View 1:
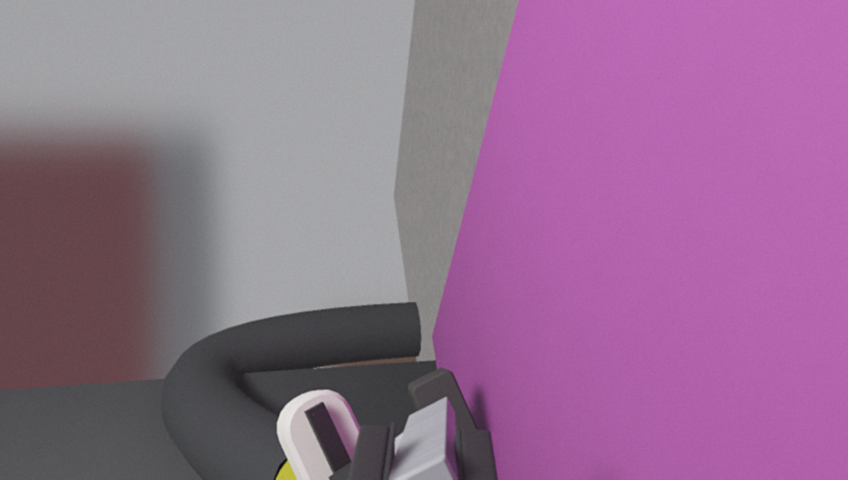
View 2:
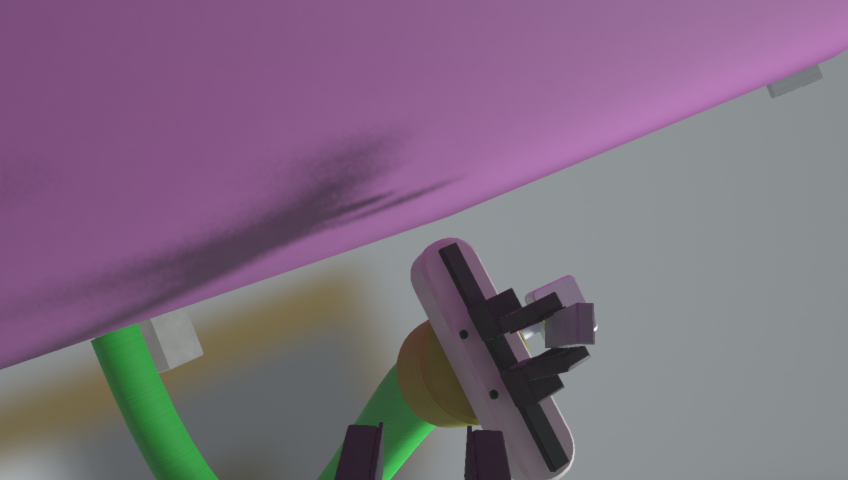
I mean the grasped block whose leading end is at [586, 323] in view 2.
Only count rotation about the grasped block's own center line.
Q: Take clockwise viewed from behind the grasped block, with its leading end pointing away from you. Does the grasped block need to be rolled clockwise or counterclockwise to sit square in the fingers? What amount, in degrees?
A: Clockwise, 29 degrees

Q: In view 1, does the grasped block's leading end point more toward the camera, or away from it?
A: Away
